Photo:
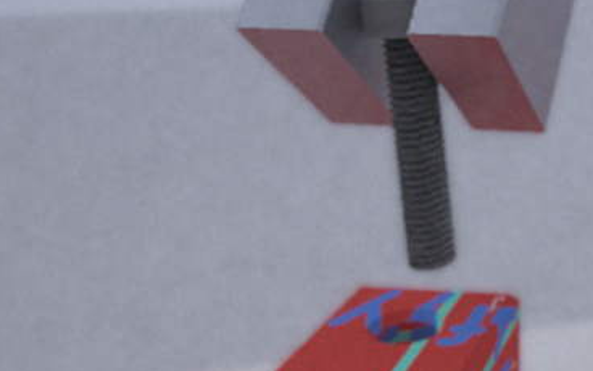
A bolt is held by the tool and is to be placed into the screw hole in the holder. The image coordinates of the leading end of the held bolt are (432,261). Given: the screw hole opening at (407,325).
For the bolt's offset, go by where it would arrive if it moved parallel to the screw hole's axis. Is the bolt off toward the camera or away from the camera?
toward the camera

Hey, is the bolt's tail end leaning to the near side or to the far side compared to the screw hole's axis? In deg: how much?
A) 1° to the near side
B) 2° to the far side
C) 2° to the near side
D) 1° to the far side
C

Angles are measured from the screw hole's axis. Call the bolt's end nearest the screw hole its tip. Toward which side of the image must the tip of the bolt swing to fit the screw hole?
Left

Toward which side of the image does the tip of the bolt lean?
Right

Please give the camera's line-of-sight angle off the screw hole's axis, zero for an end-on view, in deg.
64°

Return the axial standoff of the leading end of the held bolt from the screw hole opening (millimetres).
7 mm

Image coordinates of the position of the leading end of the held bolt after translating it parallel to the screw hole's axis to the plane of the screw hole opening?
(433,329)
